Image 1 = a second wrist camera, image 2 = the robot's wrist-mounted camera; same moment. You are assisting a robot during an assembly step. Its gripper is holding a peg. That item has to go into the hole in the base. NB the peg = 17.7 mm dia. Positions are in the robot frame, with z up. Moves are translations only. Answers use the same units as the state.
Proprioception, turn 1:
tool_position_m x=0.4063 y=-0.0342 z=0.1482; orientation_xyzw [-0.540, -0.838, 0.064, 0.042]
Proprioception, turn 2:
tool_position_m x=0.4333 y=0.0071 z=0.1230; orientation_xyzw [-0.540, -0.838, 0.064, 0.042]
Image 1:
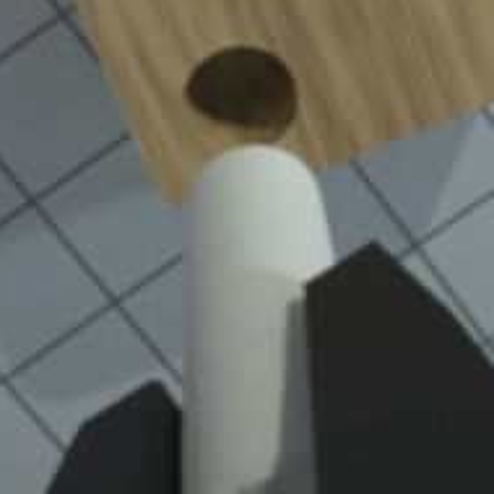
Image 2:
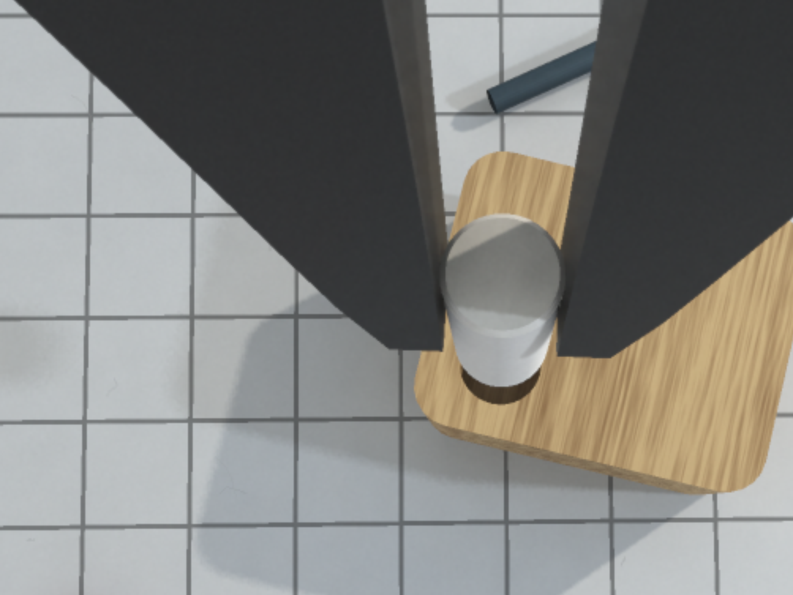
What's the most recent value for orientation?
[-0.540, -0.838, 0.064, 0.042]

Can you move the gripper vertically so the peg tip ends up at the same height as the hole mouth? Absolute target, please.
x=0.4333 y=0.0071 z=0.0966

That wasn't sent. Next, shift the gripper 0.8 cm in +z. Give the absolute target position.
x=0.4333 y=0.0071 z=0.1310

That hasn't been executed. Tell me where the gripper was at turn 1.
x=0.4063 y=-0.0342 z=0.1482
